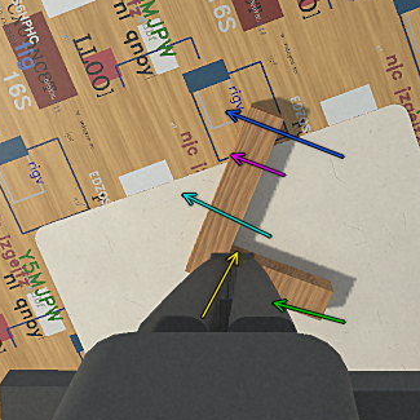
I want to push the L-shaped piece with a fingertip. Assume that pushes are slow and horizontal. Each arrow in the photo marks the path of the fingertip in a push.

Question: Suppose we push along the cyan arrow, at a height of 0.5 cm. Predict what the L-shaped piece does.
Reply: It slides along with almost no turn.

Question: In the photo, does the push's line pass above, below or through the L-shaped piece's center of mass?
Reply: Through it

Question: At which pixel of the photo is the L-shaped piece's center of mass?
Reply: (249, 228)

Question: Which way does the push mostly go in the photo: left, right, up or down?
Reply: left
